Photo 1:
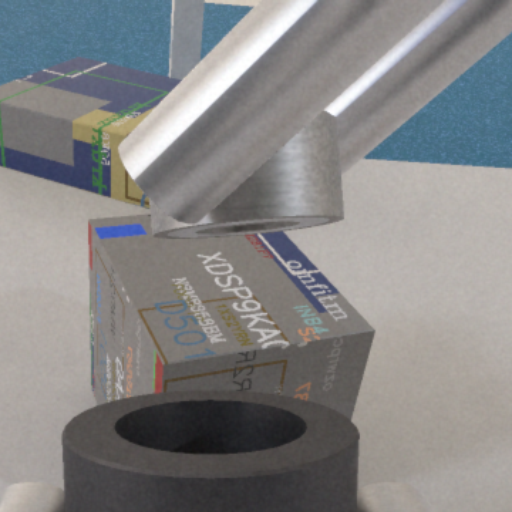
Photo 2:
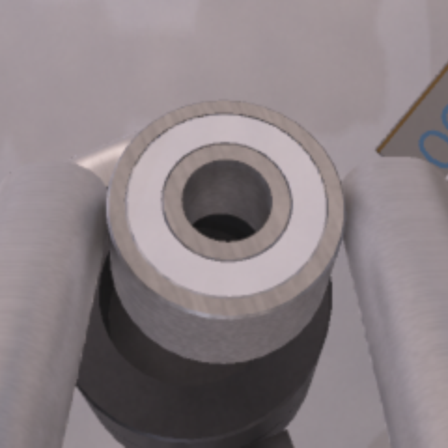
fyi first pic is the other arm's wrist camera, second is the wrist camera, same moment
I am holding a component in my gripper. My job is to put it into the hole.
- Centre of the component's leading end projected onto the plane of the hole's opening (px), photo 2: (223, 312)
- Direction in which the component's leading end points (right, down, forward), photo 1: [0.09, 0.99, 0.10]
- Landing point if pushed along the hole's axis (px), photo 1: (245, 417)
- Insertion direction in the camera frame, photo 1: [0.00, 0.98, 0.19]
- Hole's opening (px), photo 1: (210, 423)
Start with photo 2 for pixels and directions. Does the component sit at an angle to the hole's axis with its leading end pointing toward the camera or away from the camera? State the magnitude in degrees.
6° toward
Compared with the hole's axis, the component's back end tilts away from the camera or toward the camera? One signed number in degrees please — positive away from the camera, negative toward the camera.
6
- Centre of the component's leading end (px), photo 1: (247, 228)
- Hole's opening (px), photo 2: (191, 286)
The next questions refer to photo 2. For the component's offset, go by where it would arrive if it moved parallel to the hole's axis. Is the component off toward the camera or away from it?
toward
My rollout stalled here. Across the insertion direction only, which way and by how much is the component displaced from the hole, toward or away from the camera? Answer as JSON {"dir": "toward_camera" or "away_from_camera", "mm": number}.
{"dir": "toward_camera", "mm": 4.0}
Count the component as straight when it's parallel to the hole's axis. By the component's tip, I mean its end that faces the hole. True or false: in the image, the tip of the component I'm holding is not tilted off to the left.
False
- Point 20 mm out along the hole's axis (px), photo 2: (185, 240)
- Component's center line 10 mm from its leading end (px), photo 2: (225, 211)
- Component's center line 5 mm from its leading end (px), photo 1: (244, 190)
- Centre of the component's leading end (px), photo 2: (221, 251)
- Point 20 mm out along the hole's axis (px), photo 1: (210, 278)
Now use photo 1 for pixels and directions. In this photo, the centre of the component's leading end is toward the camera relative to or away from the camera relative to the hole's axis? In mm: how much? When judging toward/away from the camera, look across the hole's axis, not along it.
3.0 mm away
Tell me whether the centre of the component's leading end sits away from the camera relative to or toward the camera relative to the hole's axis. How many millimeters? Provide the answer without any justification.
3.0 mm away
